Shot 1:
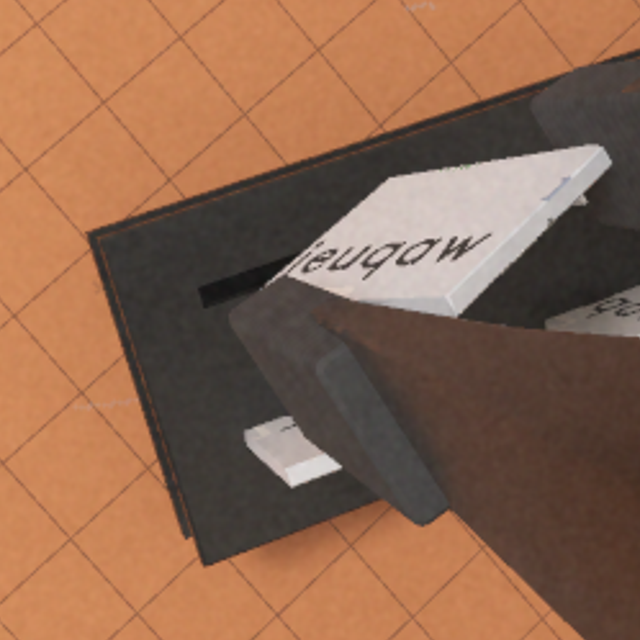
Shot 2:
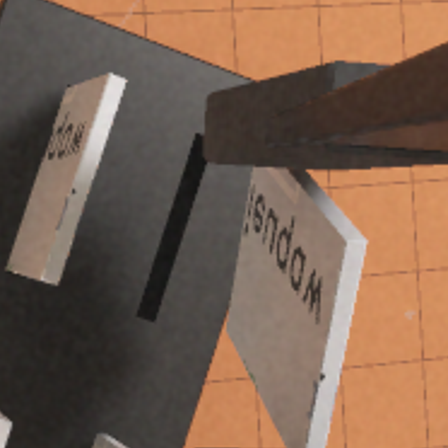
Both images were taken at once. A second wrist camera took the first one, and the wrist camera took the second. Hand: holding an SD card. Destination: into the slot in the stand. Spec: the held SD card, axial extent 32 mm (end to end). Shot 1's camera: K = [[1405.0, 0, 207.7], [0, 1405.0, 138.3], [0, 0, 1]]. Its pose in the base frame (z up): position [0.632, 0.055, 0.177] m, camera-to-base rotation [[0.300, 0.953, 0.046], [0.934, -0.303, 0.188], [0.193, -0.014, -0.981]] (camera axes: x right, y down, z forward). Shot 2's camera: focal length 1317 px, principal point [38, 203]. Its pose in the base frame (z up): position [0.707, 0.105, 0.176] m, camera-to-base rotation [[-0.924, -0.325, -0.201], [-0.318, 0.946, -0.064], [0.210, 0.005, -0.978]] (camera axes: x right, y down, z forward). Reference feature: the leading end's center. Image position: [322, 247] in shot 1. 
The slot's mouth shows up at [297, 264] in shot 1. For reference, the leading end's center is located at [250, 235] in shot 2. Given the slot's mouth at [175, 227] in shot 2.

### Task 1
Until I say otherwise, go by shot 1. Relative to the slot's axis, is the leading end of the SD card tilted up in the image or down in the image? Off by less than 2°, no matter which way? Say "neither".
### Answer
down
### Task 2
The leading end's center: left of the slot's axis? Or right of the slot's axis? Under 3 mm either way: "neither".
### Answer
neither
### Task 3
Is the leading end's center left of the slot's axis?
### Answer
yes
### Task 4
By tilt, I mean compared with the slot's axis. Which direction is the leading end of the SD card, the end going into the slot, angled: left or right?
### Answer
left
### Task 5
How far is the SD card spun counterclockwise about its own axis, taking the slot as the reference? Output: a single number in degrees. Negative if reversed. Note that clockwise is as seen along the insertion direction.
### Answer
16
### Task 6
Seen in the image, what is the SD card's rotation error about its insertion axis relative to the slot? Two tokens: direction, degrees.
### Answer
anticlockwise 16
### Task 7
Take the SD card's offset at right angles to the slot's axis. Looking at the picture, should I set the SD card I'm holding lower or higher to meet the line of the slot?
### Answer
lower
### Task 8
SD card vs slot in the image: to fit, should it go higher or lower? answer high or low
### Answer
low
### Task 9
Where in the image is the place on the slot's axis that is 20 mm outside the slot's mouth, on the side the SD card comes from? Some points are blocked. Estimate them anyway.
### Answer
[346, 279]
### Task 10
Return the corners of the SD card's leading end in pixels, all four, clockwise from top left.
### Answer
[241, 305], [388, 177], [398, 193], [251, 322]
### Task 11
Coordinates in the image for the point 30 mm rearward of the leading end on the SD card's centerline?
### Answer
[520, 227]
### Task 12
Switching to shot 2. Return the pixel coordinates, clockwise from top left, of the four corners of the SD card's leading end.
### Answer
[258, 134], [276, 135], [242, 330], [225, 329]
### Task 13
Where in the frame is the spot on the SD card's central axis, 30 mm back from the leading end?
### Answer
[326, 351]
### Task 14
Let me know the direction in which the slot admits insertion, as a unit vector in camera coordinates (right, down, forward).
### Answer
[-0.21, 0.00, 0.98]
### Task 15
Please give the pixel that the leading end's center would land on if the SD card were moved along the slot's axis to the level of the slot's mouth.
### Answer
[201, 231]
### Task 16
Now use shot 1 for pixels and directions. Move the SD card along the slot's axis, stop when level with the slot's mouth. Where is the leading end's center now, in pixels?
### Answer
[283, 238]
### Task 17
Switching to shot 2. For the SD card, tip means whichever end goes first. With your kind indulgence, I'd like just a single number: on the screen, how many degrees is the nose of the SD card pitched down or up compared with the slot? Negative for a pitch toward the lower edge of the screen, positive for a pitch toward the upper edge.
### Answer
+20°
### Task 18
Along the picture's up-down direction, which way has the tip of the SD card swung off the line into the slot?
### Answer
Upward
